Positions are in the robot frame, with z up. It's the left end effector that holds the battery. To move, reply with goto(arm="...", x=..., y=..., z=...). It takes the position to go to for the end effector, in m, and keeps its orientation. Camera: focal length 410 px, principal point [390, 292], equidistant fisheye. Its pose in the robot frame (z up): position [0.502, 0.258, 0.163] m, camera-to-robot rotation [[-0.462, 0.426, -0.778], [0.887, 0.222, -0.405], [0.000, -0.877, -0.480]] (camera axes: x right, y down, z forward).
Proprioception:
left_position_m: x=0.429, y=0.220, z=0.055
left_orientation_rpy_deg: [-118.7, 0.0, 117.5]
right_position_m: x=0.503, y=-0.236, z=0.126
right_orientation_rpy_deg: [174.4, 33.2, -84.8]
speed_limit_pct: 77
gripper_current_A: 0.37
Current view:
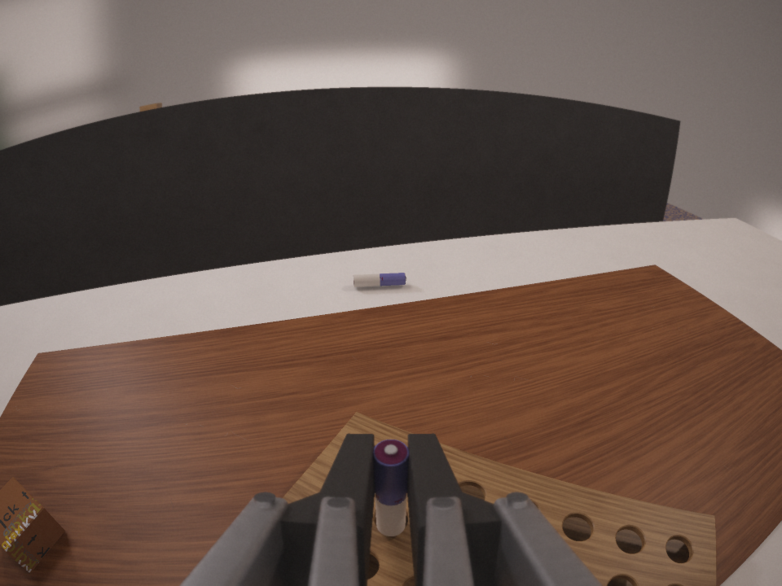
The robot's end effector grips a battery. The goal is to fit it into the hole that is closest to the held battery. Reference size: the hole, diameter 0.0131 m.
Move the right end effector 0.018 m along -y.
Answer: goto(arm="right", x=0.503, y=-0.254, z=0.126)
